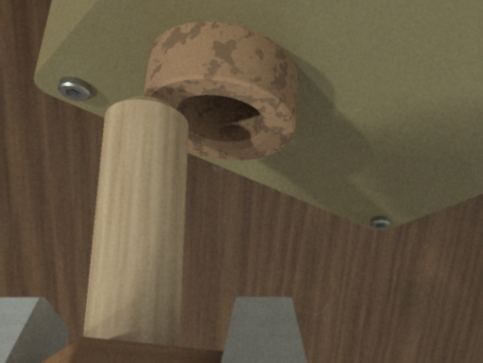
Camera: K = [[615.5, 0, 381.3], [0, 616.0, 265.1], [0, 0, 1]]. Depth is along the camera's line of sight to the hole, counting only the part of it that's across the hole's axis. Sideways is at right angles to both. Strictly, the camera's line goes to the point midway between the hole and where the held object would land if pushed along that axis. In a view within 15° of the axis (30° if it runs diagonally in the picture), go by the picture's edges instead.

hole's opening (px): (220, 124)
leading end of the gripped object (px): (148, 111)
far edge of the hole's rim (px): (215, 145)
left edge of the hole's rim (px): (175, 115)
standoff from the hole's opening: 2 mm
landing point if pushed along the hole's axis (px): (150, 99)
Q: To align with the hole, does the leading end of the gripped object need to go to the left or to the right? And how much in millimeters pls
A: 10 mm right
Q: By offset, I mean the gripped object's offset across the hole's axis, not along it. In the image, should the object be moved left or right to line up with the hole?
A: Right
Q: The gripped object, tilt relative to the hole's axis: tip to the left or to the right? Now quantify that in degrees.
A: 4° left
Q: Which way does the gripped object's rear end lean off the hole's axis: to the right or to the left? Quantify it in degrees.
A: 4° right
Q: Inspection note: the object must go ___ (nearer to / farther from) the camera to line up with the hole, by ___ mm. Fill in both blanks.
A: Farther from, 3 mm
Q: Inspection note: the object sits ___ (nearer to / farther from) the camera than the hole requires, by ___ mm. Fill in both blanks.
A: Nearer to, 3 mm
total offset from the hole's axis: 10 mm
